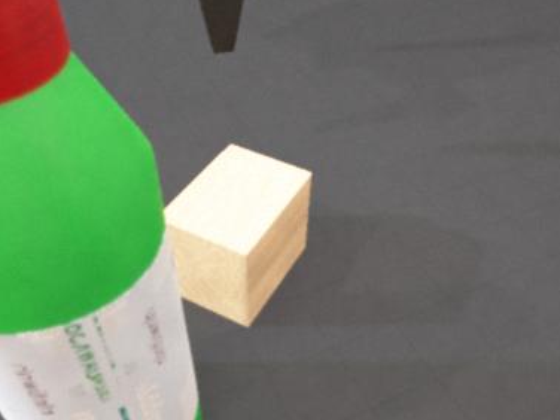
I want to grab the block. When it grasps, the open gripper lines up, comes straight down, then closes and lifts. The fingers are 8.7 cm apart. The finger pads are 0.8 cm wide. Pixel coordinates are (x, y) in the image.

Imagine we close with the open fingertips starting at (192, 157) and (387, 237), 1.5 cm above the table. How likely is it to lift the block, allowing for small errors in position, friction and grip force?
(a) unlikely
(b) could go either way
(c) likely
b
